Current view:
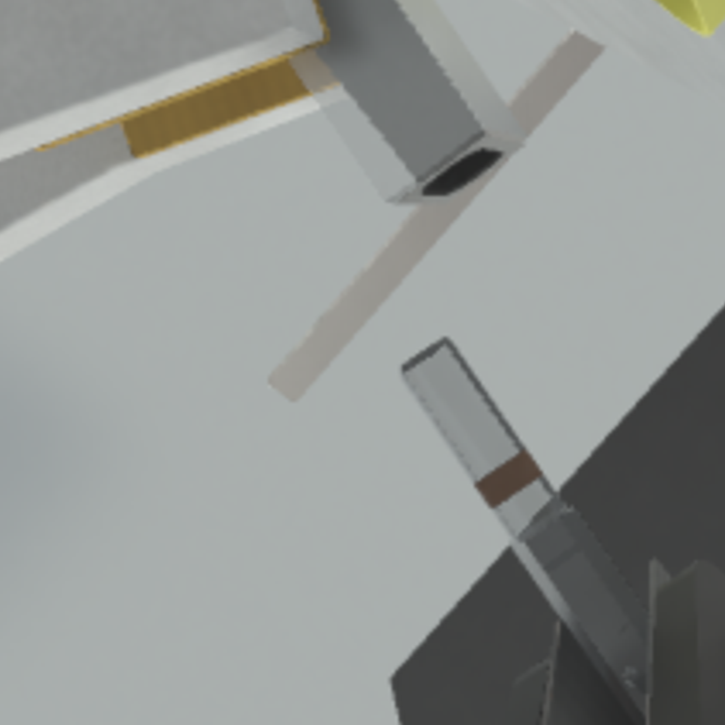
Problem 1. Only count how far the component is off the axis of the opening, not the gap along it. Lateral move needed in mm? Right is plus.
10.4 mm
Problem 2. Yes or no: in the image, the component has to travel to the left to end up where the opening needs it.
No
